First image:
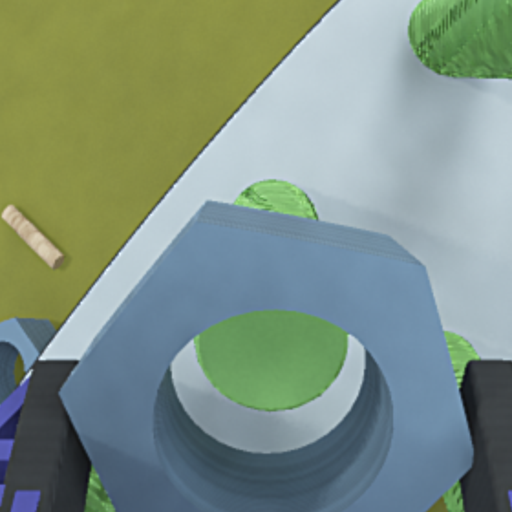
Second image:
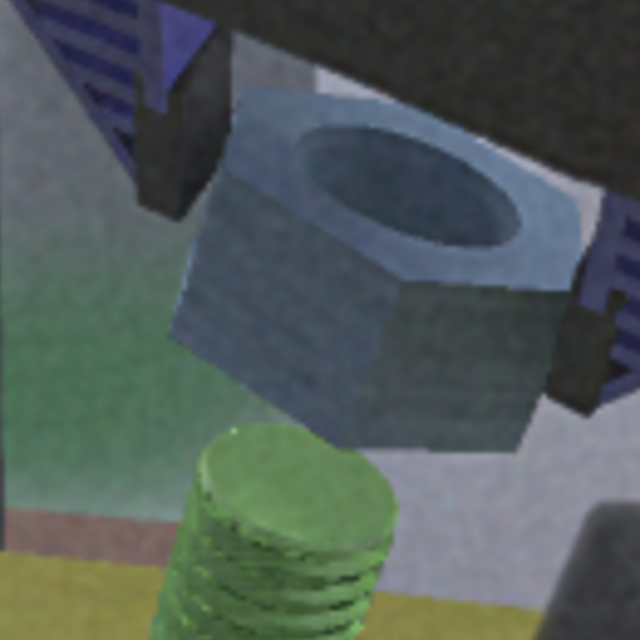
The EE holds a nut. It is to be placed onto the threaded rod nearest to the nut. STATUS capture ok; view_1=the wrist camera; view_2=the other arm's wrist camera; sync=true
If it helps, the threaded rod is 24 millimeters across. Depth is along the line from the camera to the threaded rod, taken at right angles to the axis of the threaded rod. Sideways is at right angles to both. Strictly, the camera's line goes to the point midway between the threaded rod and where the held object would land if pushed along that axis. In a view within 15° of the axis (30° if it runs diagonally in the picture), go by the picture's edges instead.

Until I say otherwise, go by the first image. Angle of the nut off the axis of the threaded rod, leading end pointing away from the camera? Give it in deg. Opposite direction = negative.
+4
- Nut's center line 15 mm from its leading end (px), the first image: (272, 408)
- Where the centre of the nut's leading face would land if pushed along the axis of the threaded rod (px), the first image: (269, 322)
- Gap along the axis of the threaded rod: 17 mm
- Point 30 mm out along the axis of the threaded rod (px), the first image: (270, 435)
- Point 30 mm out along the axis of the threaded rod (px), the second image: (373, 255)
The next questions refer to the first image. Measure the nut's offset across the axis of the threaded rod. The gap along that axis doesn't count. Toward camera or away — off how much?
3 mm toward the camera.
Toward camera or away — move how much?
3 mm away from the camera.
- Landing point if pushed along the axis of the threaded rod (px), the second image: (310, 468)
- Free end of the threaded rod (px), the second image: (301, 482)
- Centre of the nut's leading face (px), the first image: (268, 364)
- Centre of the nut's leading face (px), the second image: (349, 346)
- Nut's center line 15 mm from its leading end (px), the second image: (393, 228)
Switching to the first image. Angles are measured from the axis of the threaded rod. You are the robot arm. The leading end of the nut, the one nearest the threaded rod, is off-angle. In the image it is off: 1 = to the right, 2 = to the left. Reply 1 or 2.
2
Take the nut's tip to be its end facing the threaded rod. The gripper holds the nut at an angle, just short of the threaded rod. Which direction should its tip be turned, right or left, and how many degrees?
Right, 2 degrees
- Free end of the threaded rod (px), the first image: (271, 343)
